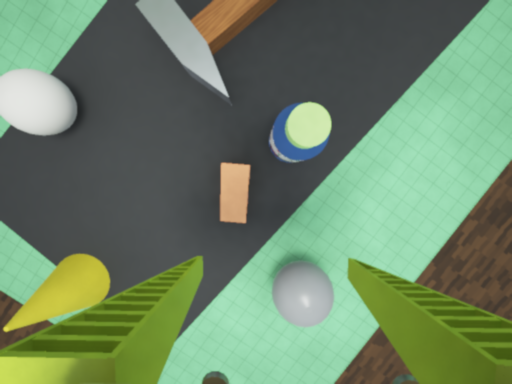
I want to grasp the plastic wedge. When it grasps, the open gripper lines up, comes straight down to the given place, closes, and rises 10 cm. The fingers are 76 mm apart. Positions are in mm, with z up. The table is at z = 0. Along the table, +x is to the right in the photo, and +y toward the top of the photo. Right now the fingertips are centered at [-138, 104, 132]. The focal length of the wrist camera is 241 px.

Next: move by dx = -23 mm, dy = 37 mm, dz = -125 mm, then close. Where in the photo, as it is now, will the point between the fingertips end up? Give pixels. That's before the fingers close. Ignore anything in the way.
[244, 183]

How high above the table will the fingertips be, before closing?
7 mm

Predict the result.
It's held firmly, and lifts cleanly.
